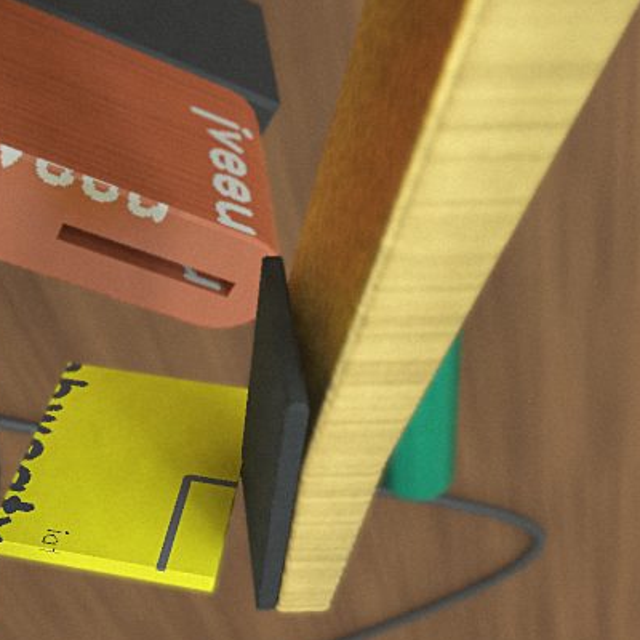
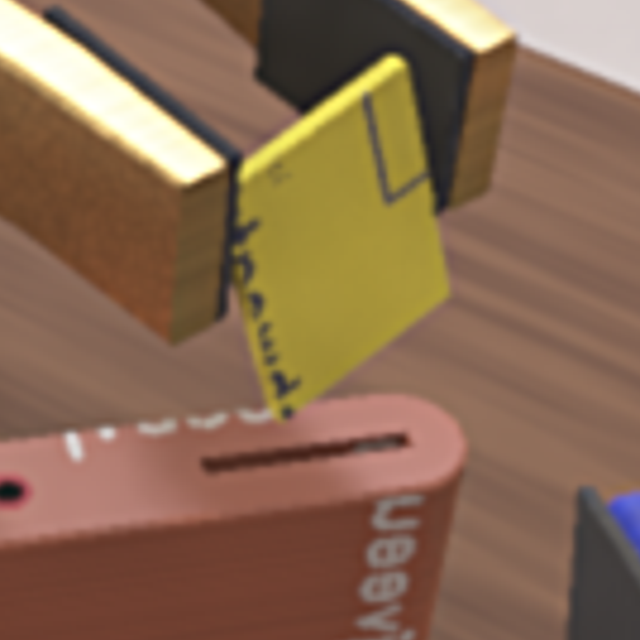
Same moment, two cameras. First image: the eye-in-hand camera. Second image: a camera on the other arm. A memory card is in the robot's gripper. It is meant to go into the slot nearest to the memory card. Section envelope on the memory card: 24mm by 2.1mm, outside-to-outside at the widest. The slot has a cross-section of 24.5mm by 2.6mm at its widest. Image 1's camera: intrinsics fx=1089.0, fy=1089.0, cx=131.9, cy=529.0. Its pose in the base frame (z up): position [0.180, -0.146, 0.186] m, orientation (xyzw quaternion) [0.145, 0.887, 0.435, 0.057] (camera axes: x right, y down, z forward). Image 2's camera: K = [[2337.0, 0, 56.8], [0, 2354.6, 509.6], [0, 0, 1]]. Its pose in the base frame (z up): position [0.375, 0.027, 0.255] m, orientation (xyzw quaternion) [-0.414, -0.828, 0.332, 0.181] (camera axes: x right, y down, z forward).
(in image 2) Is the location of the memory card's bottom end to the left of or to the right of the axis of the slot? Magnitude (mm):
Right, 4 mm
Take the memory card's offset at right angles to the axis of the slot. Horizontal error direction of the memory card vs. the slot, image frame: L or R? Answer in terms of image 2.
R
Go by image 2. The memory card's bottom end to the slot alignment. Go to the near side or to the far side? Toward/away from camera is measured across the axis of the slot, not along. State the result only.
Far side
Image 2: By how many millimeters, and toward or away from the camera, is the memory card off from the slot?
2 mm toward the camera.
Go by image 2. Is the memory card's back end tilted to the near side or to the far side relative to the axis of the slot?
Near side
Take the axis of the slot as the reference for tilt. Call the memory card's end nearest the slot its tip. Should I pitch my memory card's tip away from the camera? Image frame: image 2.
No.
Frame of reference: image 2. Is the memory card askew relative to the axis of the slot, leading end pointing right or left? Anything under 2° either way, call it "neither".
Right
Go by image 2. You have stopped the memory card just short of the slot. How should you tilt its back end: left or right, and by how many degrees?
Right, 16°
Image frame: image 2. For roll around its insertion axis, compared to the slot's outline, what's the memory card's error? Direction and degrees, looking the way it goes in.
Counterclockwise 24°
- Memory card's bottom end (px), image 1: [163, 382]
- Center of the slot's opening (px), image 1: [147, 261]
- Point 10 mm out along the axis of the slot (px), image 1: [150, 312]
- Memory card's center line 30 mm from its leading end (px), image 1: [102, 552]
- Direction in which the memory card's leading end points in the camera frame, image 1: [0.23, -0.68, 0.69]
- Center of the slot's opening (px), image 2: [307, 452]
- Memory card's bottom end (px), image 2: [361, 354]
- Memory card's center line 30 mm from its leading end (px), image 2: [310, 140]
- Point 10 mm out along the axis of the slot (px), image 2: [316, 387]
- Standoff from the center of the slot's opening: 17 mm
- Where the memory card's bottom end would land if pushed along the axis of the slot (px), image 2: [343, 472]
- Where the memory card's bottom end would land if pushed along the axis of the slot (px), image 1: [157, 289]
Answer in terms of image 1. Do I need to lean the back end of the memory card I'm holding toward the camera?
No.
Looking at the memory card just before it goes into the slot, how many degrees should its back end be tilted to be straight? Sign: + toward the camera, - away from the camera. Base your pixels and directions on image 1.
-9°
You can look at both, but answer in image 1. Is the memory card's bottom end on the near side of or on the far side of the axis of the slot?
Far side
